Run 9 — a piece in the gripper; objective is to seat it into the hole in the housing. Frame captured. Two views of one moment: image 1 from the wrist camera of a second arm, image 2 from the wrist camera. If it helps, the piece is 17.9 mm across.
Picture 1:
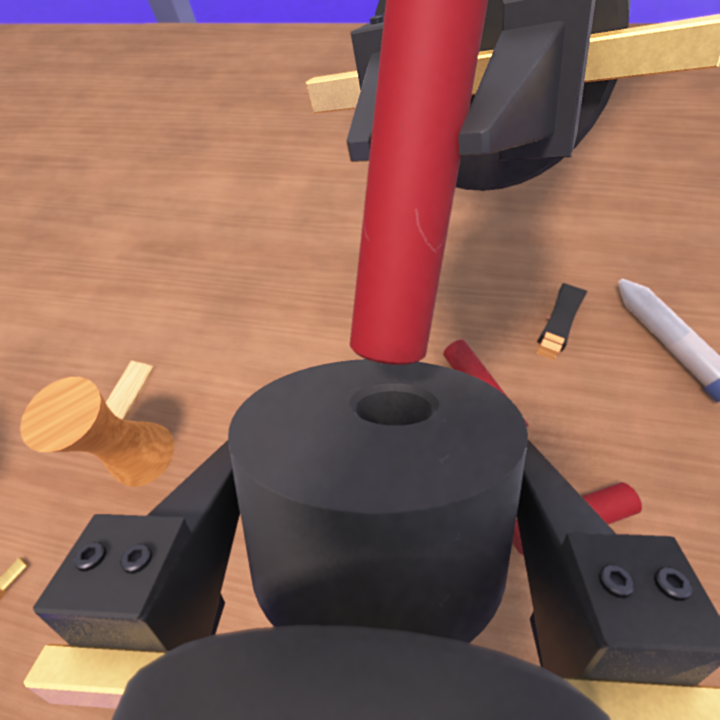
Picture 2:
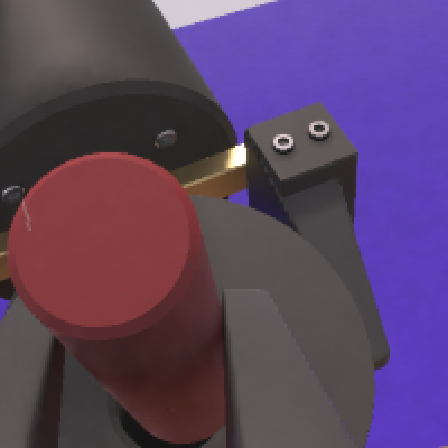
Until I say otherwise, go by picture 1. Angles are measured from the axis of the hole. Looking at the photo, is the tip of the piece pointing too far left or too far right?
It's pointing too far left.

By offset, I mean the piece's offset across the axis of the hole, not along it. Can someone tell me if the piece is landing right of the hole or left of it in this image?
It's landing left of it.

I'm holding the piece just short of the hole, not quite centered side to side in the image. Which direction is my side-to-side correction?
Rightward.

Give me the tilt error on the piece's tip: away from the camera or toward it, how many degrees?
Toward the camera, 2°

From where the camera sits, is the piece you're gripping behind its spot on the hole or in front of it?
Behind

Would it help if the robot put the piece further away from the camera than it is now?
No
